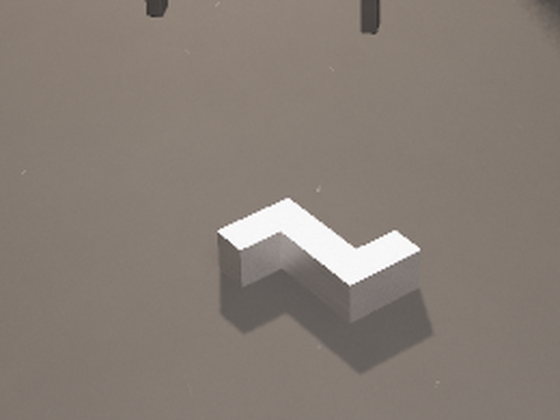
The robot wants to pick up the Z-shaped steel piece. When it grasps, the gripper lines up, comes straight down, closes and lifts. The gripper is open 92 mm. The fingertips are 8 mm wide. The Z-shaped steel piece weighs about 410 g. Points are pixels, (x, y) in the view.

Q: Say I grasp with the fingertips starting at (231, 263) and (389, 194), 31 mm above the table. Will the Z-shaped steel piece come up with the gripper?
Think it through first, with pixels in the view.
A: Way in: clear.
Between the pads: nothing. They close 8 mm short of it.
Answer: No.
